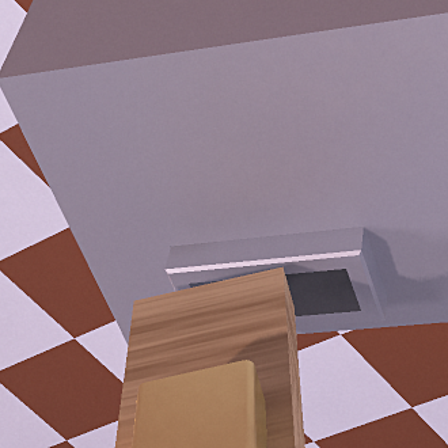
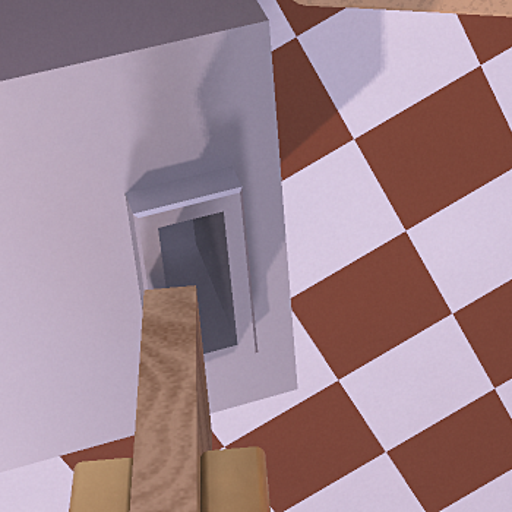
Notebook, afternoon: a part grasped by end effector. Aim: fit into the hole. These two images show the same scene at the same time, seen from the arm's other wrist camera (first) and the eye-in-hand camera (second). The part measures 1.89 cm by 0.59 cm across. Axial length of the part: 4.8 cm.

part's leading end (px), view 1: (214, 303)
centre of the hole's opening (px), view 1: (274, 297)
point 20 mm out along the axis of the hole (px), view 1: (251, 433)
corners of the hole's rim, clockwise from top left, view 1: (188, 283), (346, 268), (361, 310), (206, 324)
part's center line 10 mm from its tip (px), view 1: (213, 351)
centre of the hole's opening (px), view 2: (199, 288)
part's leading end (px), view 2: (178, 359)
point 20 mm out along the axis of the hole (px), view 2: (250, 415)
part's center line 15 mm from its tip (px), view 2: (177, 440)
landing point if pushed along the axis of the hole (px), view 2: (170, 336)
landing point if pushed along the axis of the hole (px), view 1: (219, 278)

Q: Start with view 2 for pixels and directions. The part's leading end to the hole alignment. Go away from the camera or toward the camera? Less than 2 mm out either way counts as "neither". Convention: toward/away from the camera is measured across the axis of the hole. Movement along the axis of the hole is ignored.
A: toward

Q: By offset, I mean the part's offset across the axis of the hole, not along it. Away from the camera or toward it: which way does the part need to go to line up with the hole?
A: toward

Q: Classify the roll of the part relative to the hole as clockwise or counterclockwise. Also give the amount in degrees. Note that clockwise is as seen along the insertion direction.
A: 1° clockwise

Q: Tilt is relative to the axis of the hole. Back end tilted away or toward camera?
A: toward

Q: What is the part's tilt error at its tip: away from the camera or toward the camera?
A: The tip is off by 16° away from the camera.

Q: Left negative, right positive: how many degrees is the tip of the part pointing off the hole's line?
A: 11°

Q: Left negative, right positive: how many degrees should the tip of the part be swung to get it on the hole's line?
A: -11°

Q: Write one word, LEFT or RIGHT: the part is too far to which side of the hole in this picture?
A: LEFT

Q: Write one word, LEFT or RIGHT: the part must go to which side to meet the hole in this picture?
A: RIGHT

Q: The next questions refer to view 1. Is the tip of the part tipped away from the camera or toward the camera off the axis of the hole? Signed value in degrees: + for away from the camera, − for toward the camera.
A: 18
